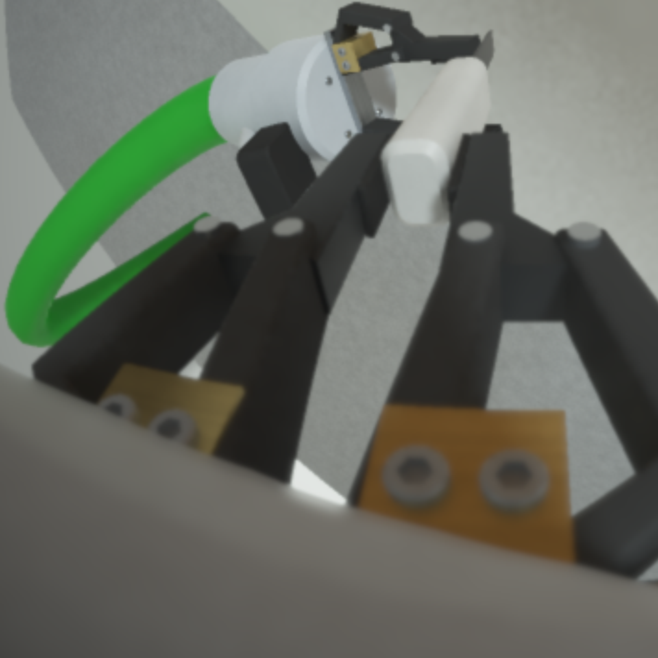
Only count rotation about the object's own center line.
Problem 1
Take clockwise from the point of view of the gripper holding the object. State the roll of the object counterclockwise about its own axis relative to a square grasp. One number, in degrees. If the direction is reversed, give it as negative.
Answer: 4.6
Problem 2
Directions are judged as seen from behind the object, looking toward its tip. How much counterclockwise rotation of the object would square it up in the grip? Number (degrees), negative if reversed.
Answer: -4.6
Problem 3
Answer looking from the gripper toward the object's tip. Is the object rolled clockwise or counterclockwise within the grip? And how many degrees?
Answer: counterclockwise, 4.6°
